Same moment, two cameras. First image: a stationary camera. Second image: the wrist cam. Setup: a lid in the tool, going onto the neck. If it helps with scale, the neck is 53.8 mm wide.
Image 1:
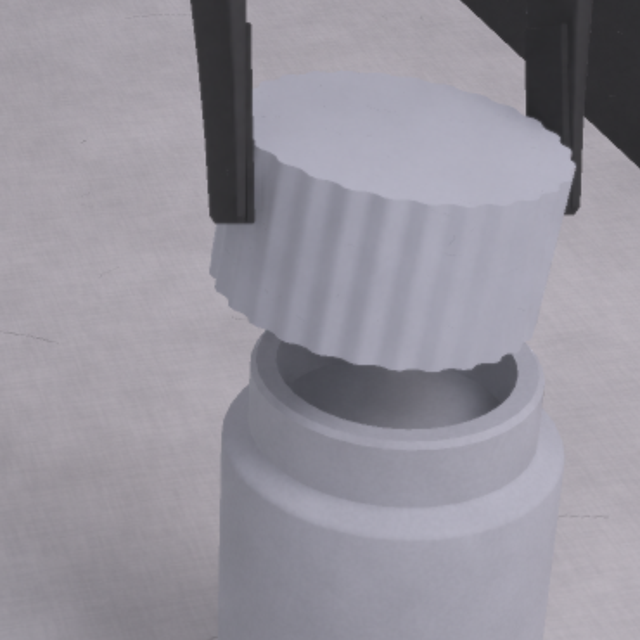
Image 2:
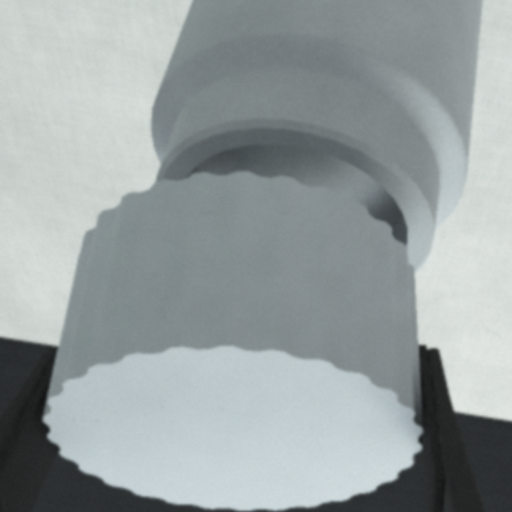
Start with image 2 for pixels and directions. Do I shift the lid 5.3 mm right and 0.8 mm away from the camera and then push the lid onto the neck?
No. Swing the lid's rear end 8° left, pivoting on its leading end. Then make that move, and slide it straight on.
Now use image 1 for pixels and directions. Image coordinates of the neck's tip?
(395, 362)
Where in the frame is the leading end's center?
(371, 289)
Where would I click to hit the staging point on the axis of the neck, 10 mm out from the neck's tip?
(399, 316)
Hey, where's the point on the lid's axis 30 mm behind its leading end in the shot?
(402, 138)
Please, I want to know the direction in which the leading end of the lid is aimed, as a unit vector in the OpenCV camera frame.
[-0.10, 0.89, 0.44]
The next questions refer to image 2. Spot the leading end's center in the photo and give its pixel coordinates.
(249, 285)
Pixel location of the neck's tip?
(292, 227)
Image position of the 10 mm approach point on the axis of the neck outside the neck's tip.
(283, 269)
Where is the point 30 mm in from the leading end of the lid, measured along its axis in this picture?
(237, 437)
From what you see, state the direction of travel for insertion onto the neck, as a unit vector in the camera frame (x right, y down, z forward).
[0.14, -0.83, 0.54]
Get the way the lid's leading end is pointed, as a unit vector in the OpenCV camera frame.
[0.00, -0.83, 0.55]
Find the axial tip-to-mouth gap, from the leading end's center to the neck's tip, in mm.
15.6 mm
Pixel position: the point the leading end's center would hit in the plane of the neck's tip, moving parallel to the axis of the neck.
(266, 218)
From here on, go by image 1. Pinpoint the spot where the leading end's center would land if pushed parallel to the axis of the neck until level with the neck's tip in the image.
(366, 361)
